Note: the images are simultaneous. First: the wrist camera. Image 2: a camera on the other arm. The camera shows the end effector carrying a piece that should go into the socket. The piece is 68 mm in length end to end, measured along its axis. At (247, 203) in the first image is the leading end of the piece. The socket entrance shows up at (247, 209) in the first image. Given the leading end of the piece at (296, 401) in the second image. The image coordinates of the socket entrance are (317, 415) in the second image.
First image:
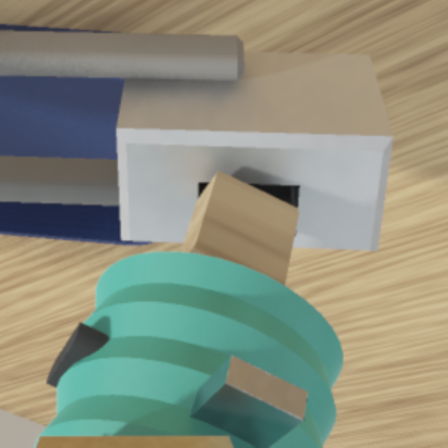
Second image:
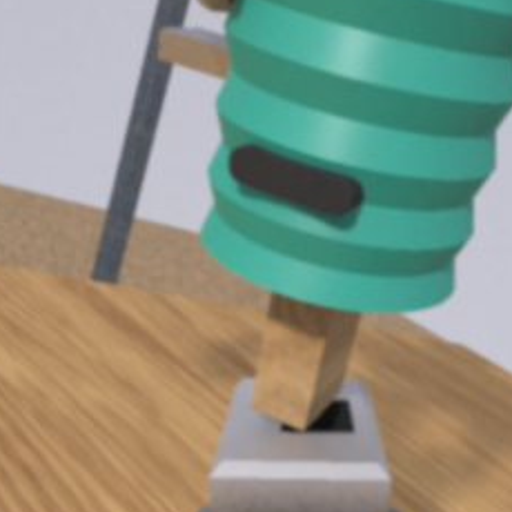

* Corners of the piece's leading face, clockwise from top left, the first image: (219, 170), (297, 208), (274, 234), (200, 198)
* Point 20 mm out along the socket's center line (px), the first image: (252, 314)
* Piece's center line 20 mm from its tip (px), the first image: (216, 324)
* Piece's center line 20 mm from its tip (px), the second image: (328, 262)
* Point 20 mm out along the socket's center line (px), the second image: (321, 266)
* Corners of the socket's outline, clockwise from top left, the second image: (283, 399), (349, 400), (355, 433), (280, 432)
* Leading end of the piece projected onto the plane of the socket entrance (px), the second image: (296, 415)
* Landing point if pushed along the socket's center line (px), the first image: (247, 194)
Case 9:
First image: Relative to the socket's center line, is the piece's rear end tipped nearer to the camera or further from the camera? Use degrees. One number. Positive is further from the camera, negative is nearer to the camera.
9.9
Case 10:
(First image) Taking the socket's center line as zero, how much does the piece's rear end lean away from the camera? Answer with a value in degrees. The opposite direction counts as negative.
9.9
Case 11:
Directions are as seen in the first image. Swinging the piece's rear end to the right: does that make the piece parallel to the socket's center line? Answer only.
Yes
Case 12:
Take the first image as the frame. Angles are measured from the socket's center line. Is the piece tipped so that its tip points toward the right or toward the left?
Its tip points toward the right.
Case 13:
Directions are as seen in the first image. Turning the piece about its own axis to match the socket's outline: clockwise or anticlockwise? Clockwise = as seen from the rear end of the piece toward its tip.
Anticlockwise
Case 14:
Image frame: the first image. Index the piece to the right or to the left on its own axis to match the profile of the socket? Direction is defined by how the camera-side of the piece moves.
Left
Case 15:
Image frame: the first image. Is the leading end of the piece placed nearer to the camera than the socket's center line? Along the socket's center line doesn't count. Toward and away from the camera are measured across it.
Yes
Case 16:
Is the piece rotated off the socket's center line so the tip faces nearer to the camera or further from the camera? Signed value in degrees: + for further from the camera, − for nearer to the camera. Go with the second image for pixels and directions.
12.8
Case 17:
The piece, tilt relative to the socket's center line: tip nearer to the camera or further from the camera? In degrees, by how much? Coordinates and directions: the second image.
Further, 12.8°
